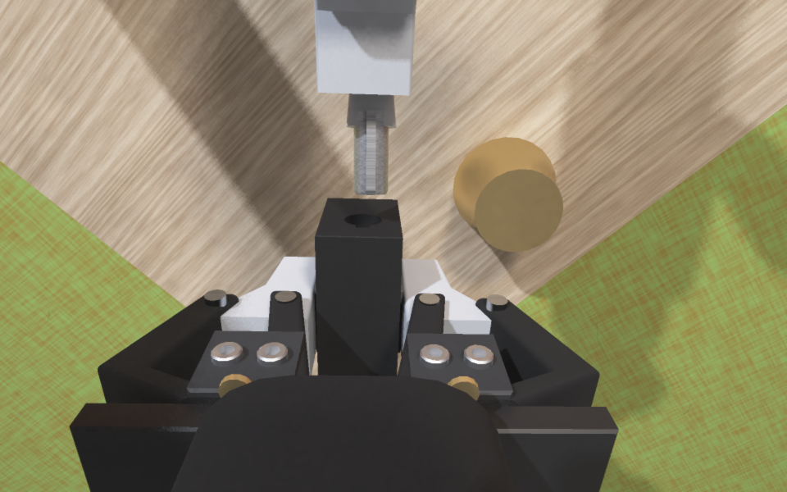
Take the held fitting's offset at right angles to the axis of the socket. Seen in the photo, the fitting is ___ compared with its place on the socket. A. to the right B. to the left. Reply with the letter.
A
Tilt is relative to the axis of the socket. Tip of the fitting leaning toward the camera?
Yes
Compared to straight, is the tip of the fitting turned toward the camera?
Yes
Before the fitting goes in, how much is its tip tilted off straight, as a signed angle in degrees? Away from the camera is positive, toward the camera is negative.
-14°
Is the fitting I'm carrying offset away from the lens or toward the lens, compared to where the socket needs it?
It's offset toward the lens.
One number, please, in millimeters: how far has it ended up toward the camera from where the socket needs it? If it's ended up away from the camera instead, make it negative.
+2.7 mm
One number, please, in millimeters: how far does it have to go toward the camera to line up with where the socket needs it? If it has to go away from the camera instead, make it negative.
-2.7 mm
